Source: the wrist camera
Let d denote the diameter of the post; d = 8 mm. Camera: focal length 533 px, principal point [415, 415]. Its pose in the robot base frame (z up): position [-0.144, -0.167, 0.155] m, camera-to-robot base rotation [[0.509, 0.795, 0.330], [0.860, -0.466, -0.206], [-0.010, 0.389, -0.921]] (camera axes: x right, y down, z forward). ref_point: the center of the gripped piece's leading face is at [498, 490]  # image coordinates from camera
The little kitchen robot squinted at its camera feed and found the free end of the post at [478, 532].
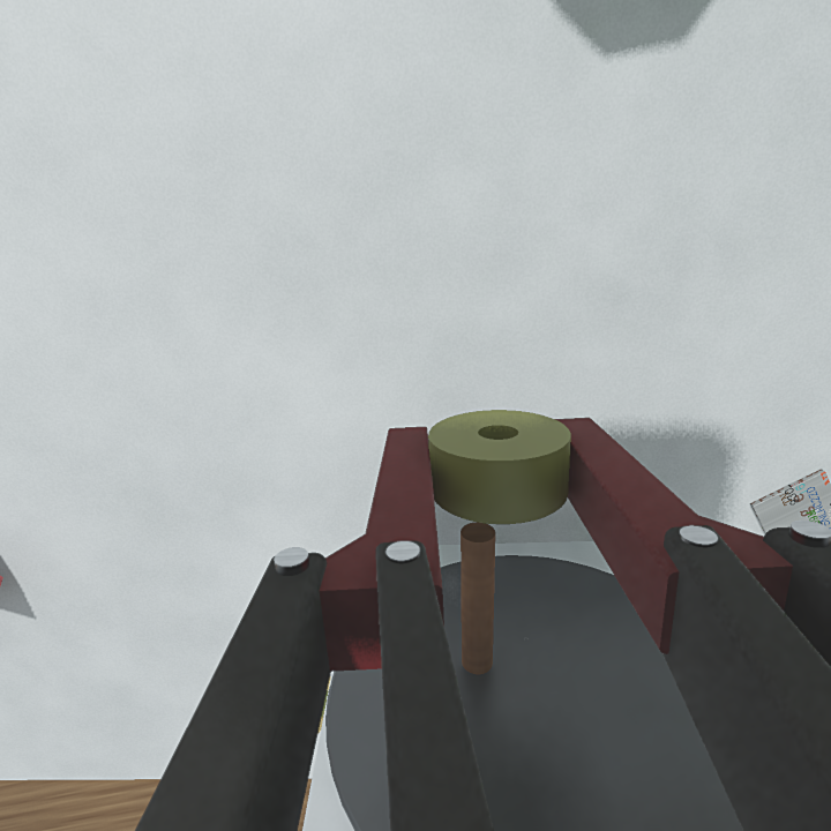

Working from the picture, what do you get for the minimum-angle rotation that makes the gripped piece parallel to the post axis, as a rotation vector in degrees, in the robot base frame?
[2, 3, -1]
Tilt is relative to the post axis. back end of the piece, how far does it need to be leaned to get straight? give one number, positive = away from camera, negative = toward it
-4°
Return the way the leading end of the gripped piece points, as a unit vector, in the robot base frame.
[0.89, -0.46, 0.07]
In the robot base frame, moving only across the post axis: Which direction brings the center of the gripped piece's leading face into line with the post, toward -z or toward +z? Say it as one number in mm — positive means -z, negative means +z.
-0.2
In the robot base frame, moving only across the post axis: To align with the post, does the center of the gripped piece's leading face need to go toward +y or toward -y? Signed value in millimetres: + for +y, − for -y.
-3.9
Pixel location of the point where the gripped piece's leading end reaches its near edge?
[499, 525]
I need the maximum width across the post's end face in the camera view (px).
35 px
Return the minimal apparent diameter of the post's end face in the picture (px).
20 px
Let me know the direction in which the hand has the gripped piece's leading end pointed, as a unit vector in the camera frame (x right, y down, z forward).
[0.05, 0.94, 0.33]
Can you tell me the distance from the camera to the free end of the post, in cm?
12.6 cm
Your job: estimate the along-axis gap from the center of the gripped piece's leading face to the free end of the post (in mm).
10.8 mm
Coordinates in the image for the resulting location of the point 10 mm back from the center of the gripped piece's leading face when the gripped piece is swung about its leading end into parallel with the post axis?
[499, 449]
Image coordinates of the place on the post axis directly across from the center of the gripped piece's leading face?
[478, 491]
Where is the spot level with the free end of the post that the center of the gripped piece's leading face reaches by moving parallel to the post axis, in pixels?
[497, 530]
